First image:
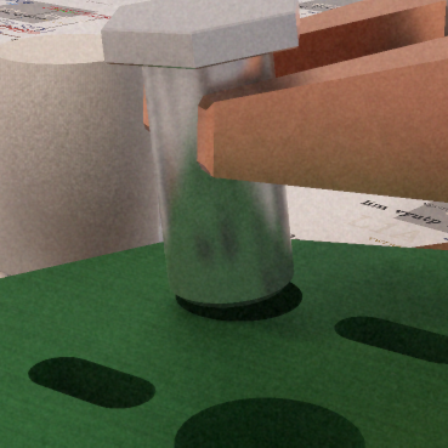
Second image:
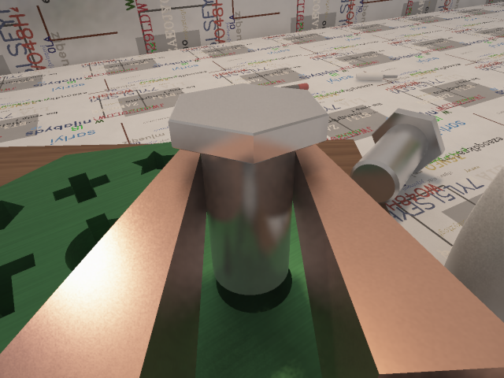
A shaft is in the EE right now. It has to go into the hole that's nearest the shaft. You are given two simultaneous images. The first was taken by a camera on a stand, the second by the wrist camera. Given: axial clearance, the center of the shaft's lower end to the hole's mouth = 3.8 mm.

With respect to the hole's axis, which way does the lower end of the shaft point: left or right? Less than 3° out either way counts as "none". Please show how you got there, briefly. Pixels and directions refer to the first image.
Lower end at (232, 284)
50 mm back along its center line: (210, 89)
If it were straight, that would be at (231, 87)
The difference has a component of 20.4 px left
At about 4.21 px/mm, that's 20.4 / 4.21 = 4.8 mm
Its rear end leans asin(4.8 / 50) = 6° that way, so its lower end points right
So: Right
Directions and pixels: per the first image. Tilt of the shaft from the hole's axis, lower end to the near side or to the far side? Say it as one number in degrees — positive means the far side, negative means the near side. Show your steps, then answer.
If it were straight, the shaft would be seen about 68° from end-on
It's seen about 67° from end-on
Its rear end leans 68 - 67 = 1° to the near side, so its lower end points to the far side
So: 1
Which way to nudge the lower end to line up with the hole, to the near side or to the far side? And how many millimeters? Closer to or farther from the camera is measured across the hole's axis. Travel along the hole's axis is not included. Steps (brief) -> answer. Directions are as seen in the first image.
The first image: lower end at (232, 284), hole at (238, 295)
The second image: lower end at (250, 268), hole at (254, 278)
Let g be the gap along the axis, d the offset away from the first image's camera, and s the offset to the right in the first image
s ≈ -1.7 mm
In the first image it looks 2.7 mm out along the axis: 0.92 g + 0.39 d = 2.7
In the second image it looks -1.1 mm across the axis (right is positive): 0.92 d - 0.4 s = -1.1
Solving: g = 3.8 mm, d = -1.9 mm
So: Far side, 1.9 mm
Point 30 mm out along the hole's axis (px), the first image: (238, 180)
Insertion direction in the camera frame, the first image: [0.01, 0.97, 0.23]
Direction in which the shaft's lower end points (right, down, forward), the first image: [0.11, 0.96, 0.24]
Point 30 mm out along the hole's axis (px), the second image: (251, 226)
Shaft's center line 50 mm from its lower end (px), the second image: (248, 160)
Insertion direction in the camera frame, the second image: [0.03, 0.80, 0.60]
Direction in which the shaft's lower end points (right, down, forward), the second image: [0.01, 0.86, 0.52]
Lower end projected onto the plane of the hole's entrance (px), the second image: (251, 274)
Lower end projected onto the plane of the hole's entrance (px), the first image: (232, 298)
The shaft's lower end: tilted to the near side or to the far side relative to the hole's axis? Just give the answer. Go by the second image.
Near side
